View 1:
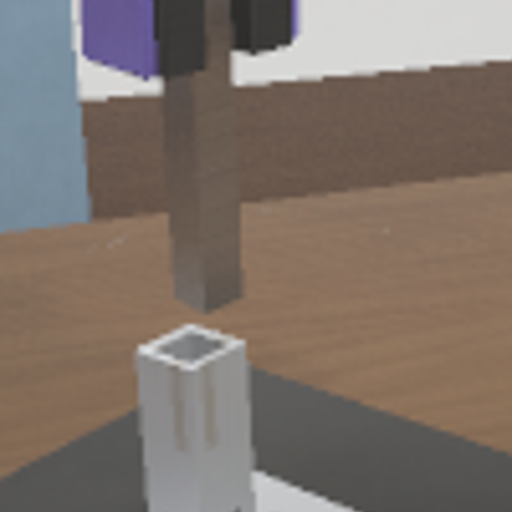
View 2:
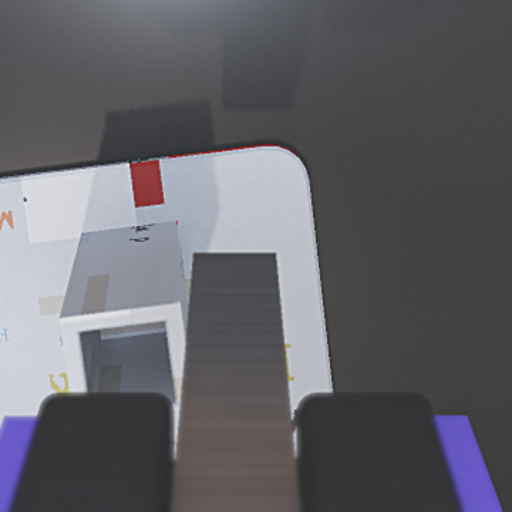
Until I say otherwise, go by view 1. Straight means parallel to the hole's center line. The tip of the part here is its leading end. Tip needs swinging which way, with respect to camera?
Toward the camera.
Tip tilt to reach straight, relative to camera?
5° toward the camera.
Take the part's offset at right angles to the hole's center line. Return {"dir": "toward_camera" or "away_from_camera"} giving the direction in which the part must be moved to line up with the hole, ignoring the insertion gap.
{"dir": "toward_camera"}
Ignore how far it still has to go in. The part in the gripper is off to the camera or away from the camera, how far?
Away from the camera, 14.1 mm.
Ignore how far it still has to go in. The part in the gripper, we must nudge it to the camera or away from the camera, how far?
To the camera, 14.1 mm.
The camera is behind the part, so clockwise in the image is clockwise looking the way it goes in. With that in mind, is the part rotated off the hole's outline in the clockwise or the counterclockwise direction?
It's rotated off in the clockwise direction.
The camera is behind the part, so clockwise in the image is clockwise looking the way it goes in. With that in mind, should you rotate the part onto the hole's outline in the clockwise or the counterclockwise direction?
Rotate it in the counterclockwise direction.
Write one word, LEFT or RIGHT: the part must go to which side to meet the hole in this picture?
LEFT
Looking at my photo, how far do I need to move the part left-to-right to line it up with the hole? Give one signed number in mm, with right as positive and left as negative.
-3.6 mm
